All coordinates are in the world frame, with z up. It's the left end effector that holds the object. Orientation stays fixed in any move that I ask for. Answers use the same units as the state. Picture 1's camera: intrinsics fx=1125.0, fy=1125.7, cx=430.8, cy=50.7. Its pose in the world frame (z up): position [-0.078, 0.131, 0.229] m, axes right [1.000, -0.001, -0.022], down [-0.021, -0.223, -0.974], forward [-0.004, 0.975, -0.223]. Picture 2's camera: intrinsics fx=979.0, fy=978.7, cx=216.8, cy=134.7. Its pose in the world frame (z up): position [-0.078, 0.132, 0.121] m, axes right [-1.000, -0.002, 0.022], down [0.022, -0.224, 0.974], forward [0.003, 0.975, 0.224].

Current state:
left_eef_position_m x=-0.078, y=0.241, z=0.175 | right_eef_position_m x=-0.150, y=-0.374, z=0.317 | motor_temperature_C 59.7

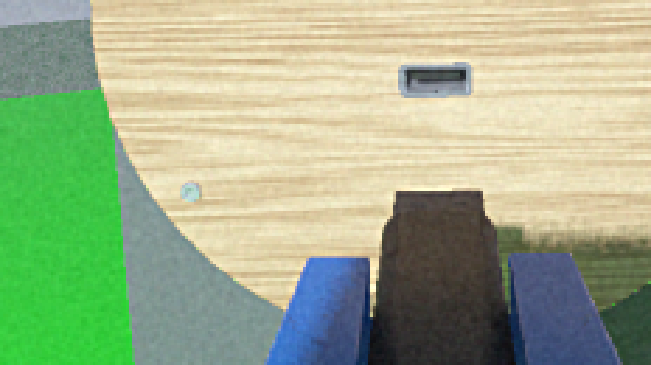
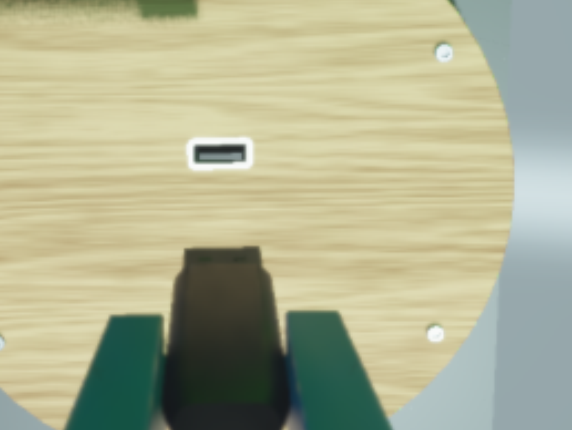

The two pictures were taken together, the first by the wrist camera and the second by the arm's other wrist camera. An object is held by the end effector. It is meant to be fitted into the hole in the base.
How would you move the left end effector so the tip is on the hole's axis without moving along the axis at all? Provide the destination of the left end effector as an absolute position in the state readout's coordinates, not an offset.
x=-0.078, y=0.241, z=0.175
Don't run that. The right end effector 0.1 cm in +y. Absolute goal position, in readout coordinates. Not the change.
x=-0.150, y=-0.373, z=0.317
